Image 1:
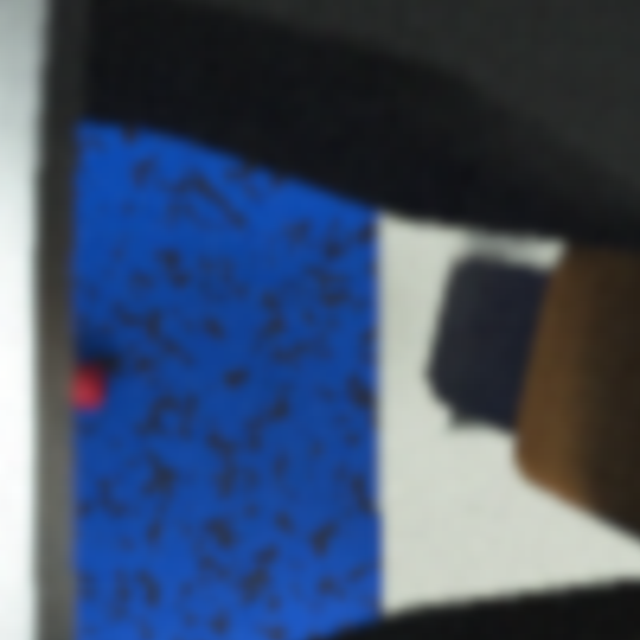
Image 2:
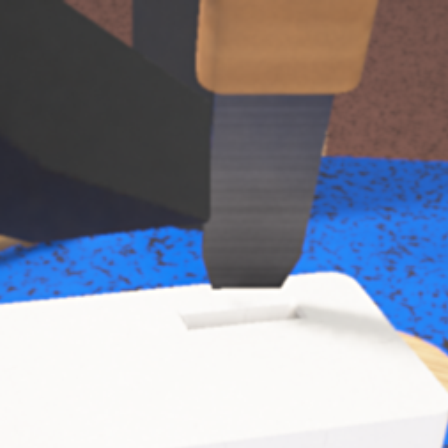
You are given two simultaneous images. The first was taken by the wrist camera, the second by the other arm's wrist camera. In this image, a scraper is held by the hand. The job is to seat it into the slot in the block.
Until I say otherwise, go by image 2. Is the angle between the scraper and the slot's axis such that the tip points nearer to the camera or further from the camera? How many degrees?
22 degrees further
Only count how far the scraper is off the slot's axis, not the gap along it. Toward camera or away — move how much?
3.4 mm toward the camera.
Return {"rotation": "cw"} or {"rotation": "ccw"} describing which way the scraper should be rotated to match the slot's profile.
{"rotation": "ccw"}
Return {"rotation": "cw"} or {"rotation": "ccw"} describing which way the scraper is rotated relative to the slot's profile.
{"rotation": "cw"}
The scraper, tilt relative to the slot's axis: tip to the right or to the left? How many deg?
2 degrees left
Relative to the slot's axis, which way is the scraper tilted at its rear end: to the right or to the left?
Right
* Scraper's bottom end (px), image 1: (439, 325)
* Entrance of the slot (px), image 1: (472, 340)
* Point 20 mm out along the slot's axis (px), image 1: (454, 337)
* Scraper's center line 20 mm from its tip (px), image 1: (499, 342)
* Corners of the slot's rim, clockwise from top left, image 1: (447, 255), (498, 255), (497, 424), (446, 424)
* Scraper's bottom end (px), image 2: (246, 286)
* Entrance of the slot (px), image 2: (241, 313)
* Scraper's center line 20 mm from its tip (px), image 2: (259, 193)
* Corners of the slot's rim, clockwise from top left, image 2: (181, 310), (290, 299), (302, 316), (190, 328)
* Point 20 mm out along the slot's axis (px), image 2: (252, 188)
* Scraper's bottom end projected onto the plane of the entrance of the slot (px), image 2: (244, 302)
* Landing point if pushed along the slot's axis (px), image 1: (442, 325)
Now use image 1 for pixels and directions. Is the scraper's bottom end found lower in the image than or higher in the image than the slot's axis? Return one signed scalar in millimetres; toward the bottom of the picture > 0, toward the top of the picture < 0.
-1.5
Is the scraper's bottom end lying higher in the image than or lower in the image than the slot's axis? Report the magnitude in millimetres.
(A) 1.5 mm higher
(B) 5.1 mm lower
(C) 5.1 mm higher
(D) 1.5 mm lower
A
